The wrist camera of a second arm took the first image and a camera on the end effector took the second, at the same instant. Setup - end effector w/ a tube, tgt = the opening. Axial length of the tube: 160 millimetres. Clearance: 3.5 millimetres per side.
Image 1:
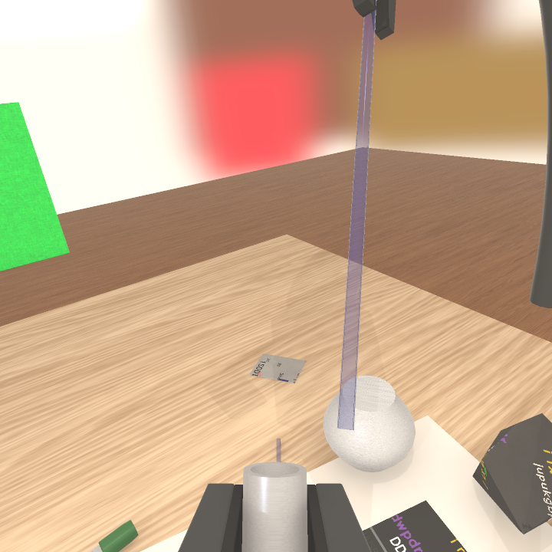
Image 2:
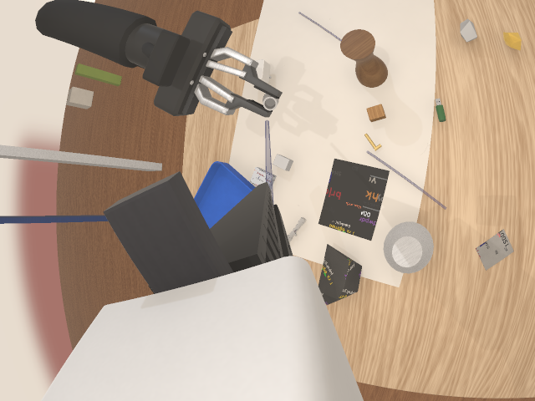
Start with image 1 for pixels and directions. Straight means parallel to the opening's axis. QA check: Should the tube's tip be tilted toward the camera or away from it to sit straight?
The tip should be tilted 6° away from the camera.
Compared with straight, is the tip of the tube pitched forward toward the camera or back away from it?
The tip is pitched forward toward the camera.
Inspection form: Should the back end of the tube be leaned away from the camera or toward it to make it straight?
The back end should be leaned 6° toward the camera.
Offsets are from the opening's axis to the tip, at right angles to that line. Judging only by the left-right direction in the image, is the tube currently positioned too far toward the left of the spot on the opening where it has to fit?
No
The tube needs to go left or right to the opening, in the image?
Left
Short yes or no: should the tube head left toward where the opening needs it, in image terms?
Yes
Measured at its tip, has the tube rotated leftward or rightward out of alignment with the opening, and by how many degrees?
Leftward, 6°
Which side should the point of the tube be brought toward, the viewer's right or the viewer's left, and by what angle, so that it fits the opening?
The viewer's right, 6°
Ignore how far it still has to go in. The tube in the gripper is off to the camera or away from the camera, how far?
Away from the camera, 7 mm.
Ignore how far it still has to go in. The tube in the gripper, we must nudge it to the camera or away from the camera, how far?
To the camera, 7 mm.
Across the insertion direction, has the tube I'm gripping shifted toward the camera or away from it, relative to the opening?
It has shifted away from the camera.
